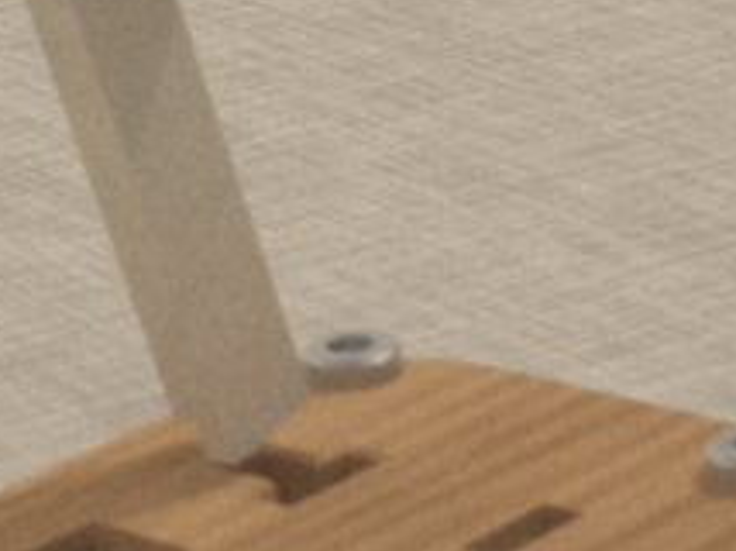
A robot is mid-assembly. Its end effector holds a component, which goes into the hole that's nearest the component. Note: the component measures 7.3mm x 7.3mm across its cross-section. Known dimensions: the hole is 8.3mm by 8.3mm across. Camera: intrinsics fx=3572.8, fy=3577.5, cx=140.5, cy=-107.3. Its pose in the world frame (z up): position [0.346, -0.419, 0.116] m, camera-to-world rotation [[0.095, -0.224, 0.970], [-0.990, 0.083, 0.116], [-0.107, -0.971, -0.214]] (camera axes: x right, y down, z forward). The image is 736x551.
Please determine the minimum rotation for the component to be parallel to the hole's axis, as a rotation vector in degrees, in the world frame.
[10, 13, 0]
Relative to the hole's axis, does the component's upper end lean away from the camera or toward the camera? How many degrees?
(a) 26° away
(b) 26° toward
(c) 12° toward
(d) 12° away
c
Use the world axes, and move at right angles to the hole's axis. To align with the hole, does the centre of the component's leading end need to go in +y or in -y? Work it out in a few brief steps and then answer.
Move right ≈ 3.1 mm, along [0.10, -0.99, 0.00]
Move away from the camera ≈ -3.3 mm, along [0.99, 0.10, 0.00]
y: 3.1 × -0.99 + -3.3 × 0.1 = -3.4 mm
=> -y
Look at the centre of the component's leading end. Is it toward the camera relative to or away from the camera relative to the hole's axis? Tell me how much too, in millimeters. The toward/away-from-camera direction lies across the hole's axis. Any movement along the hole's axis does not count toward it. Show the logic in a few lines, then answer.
Tip at [230, 418], hole at [287, 466]
Gap along the axis ≈ 2.1 mm
Pushed straight in, it lands at [233, 451]
Its miss has a component of 20.5 px away from the camera
Scale that way ≈ 6.16 px/mm
Offset = 20.5 / 6.16 = 3.3 mm
=> 3.3 mm away
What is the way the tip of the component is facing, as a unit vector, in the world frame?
[0.22, -0.17, -0.96]
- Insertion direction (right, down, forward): [0.11, 0.97, 0.21]
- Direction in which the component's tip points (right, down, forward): [0.29, 0.87, 0.40]
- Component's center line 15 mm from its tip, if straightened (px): [204, 182]
